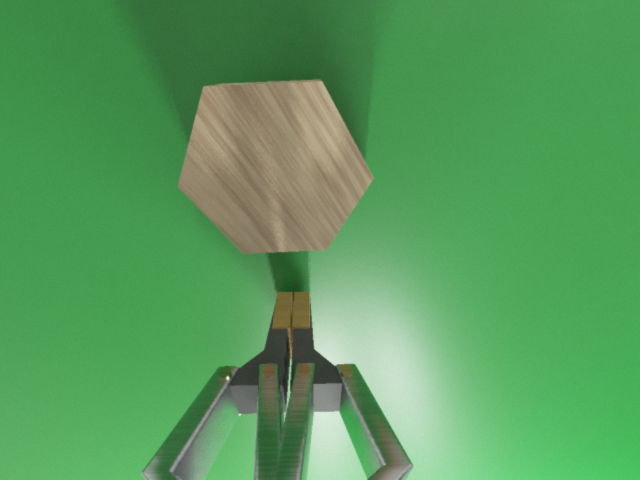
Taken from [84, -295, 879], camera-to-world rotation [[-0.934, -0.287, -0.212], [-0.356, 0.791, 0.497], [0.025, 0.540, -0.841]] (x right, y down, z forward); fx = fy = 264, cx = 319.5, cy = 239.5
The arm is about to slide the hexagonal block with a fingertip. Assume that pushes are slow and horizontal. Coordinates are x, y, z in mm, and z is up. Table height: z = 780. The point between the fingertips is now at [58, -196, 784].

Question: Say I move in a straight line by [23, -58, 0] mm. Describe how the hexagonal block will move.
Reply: It slides along with almost no turn.
